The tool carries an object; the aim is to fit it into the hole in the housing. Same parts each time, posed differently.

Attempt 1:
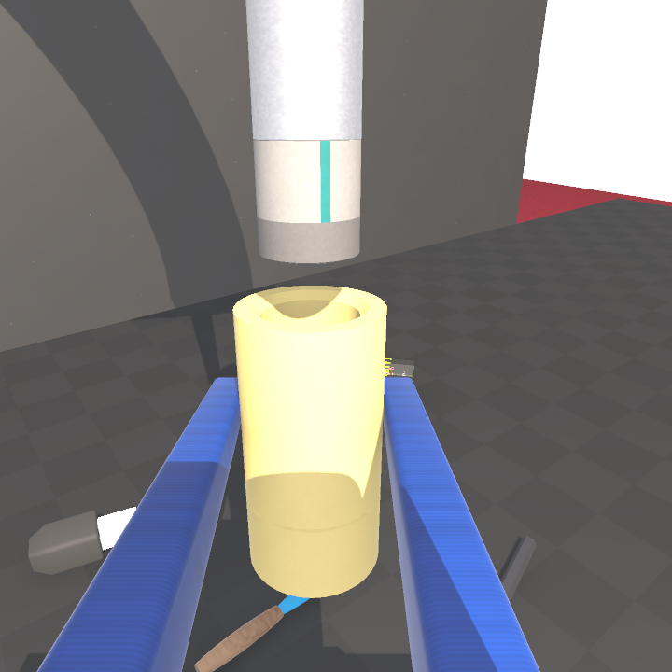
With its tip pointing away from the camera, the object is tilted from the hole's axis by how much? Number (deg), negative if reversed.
0
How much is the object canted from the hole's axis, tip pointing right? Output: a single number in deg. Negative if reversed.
0
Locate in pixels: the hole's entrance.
[310, 306]
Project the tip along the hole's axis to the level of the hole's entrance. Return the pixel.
[310, 306]

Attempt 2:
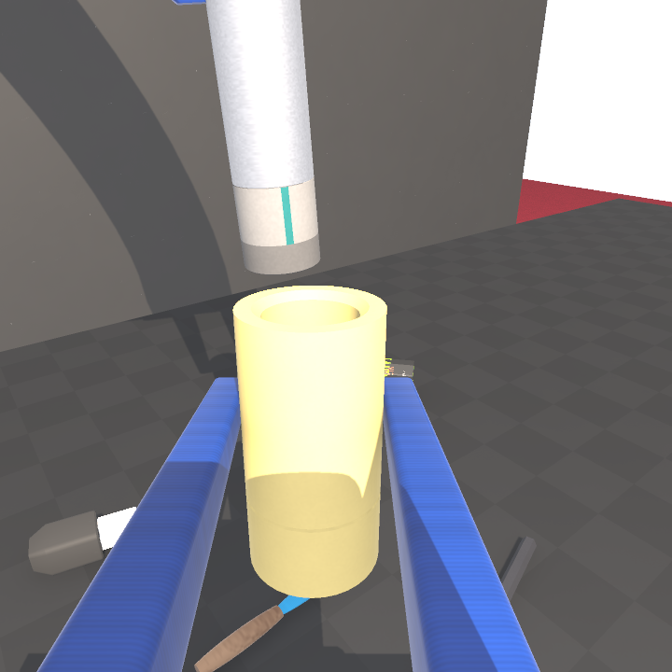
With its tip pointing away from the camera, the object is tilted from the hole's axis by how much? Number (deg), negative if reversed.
6
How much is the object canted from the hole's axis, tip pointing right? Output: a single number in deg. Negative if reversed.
4
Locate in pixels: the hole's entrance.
[310, 306]
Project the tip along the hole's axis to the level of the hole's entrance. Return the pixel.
[282, 267]

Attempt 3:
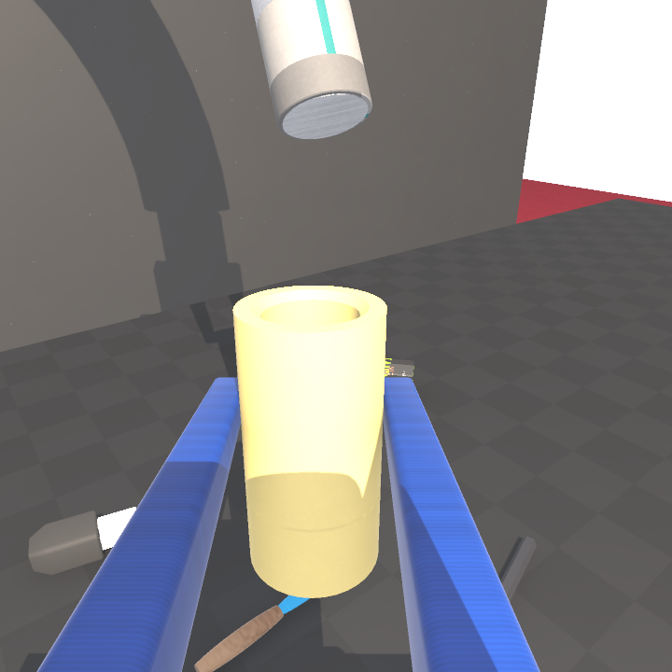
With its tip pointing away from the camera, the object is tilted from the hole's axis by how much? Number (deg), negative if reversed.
-25
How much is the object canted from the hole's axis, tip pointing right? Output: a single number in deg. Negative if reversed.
11
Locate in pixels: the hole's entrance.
[310, 306]
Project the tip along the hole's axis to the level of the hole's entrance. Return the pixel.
[326, 287]

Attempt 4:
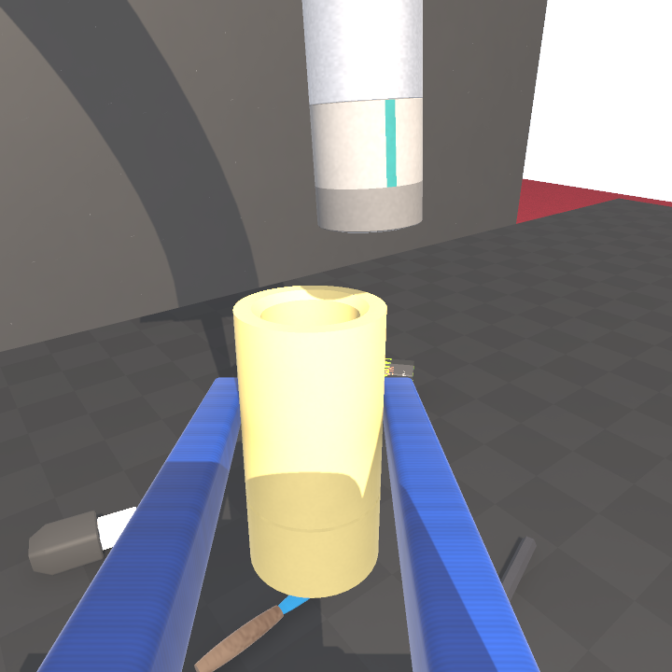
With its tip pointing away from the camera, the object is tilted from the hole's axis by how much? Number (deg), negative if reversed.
1
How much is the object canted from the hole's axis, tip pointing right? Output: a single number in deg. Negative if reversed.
3
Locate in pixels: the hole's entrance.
[310, 306]
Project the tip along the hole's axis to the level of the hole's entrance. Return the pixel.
[367, 308]

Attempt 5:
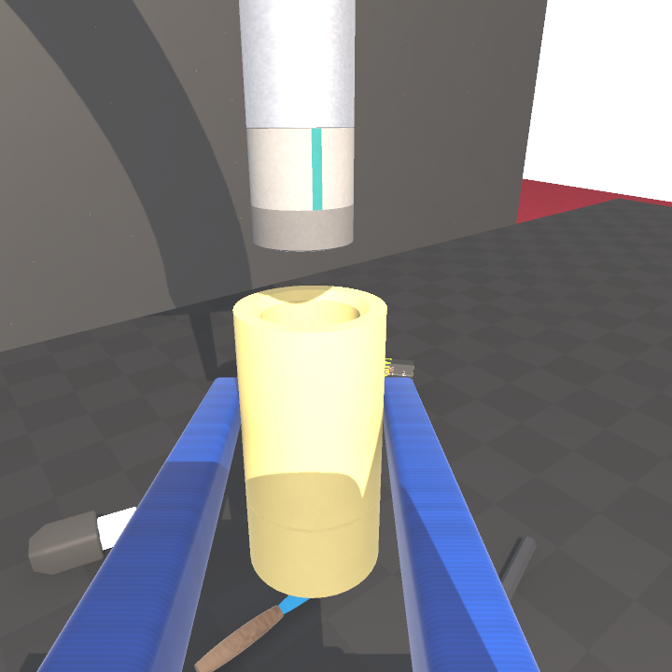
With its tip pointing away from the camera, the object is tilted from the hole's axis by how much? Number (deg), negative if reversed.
0
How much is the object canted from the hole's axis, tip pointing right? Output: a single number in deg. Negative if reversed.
0
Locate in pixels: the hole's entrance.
[310, 306]
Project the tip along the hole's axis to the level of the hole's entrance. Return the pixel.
[304, 303]

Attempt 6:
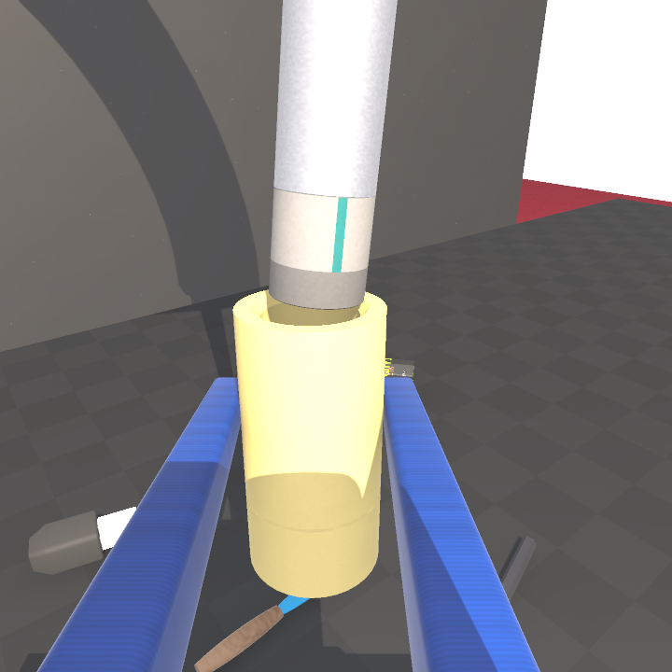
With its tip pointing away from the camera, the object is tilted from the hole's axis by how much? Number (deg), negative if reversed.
-1
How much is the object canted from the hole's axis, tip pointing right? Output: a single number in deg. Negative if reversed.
-5
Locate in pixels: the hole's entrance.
[310, 306]
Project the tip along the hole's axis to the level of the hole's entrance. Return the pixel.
[316, 303]

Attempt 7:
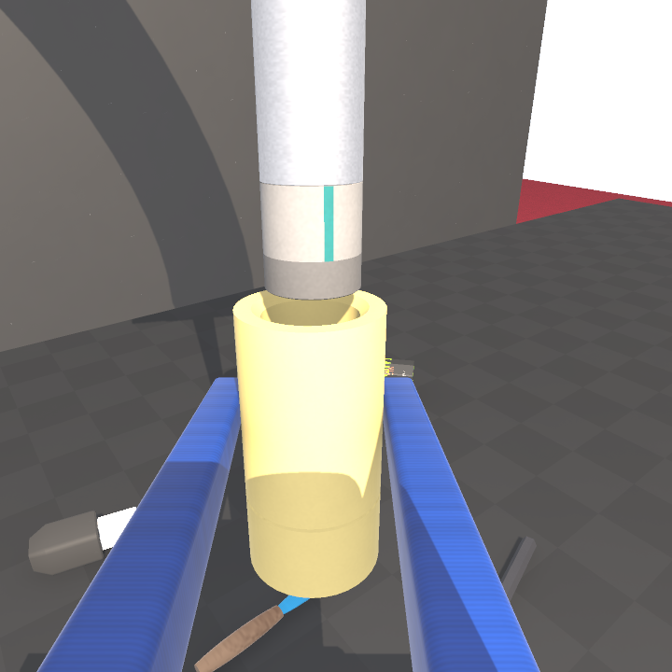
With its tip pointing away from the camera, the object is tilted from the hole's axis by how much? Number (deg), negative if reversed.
0
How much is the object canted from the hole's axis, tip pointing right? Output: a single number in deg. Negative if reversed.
0
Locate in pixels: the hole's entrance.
[310, 306]
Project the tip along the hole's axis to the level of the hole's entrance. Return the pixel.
[313, 302]

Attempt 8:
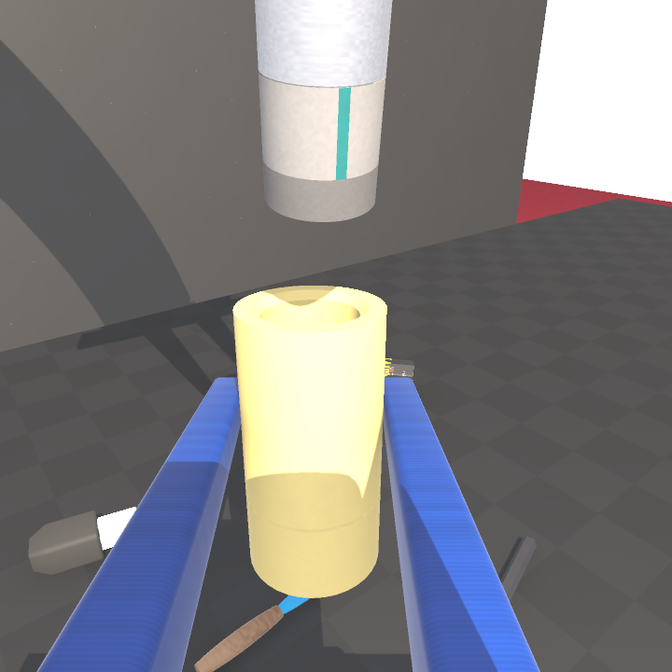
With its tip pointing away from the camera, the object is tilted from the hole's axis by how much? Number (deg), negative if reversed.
18
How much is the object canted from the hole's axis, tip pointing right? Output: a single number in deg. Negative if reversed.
-1
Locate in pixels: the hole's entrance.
[310, 306]
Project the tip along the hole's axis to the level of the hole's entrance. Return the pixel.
[321, 315]
